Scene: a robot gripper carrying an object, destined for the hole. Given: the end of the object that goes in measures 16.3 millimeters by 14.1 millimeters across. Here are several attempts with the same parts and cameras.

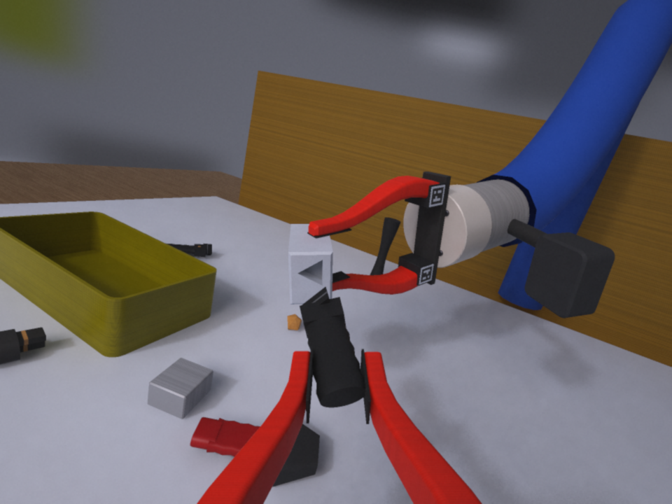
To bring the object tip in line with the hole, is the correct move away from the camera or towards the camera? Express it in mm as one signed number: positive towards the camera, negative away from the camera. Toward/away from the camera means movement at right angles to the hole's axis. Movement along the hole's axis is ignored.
5.2

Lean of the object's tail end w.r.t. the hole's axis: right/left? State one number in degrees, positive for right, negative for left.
5

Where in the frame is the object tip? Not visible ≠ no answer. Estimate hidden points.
(319, 300)

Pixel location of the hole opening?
(314, 273)

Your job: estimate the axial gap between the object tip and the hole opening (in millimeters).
22.2 mm

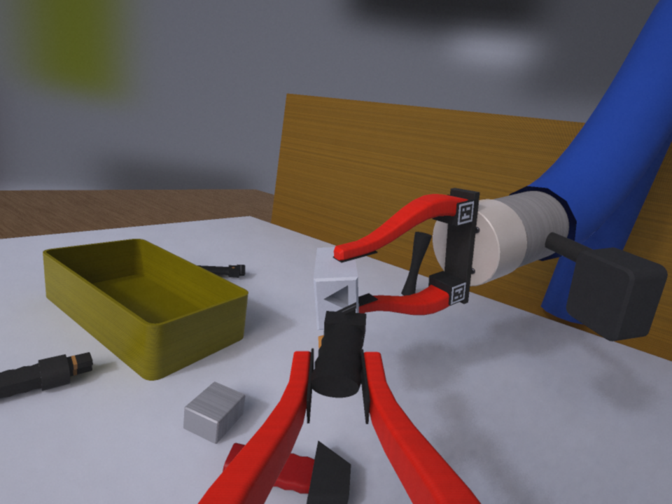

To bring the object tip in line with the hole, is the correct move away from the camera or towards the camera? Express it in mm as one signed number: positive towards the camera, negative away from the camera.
1.7

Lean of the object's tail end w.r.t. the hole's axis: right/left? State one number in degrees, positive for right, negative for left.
-6

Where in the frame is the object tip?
(347, 315)

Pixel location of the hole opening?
(340, 298)

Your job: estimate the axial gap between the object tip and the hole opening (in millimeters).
15.4 mm

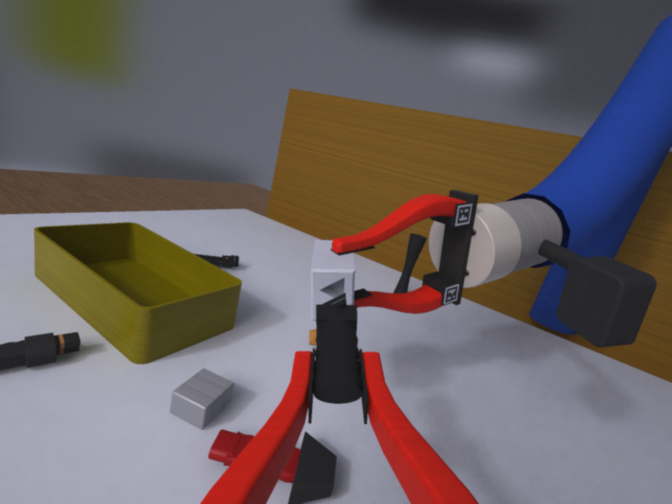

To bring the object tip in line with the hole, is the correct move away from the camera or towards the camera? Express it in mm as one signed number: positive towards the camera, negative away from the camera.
0.0

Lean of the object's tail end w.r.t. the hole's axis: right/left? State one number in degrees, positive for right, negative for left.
0

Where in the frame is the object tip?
(336, 305)

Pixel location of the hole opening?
(335, 290)

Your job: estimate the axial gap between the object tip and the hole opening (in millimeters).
17.3 mm

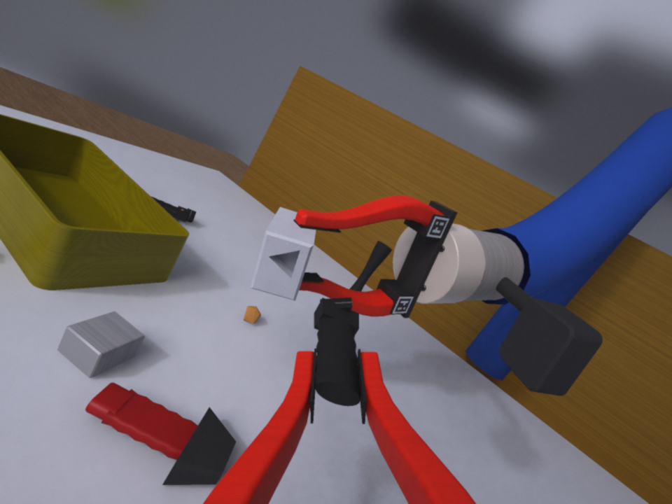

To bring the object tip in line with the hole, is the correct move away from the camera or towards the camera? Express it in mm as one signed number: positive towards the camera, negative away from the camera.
19.2

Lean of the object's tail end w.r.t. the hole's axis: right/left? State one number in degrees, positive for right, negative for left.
0

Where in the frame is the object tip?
(336, 305)

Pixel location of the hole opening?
(286, 261)

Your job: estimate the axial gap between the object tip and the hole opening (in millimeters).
4.9 mm

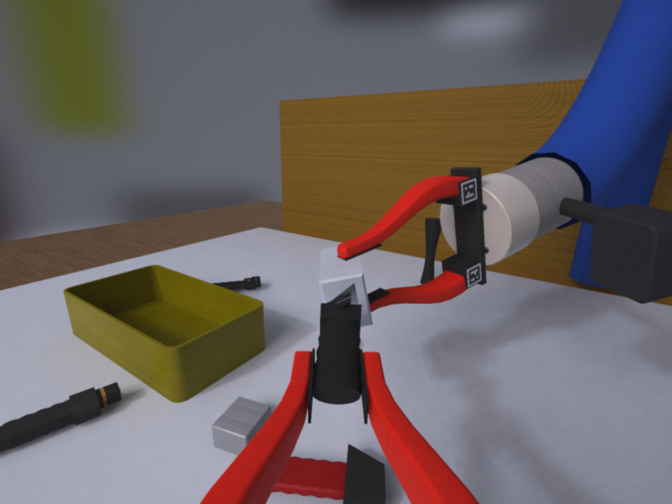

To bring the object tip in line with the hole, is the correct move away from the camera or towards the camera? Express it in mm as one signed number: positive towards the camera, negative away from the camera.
-2.2

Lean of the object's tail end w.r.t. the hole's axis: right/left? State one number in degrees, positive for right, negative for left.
-3

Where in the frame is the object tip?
(341, 304)

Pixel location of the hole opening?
(348, 297)

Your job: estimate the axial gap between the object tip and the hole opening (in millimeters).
11.1 mm
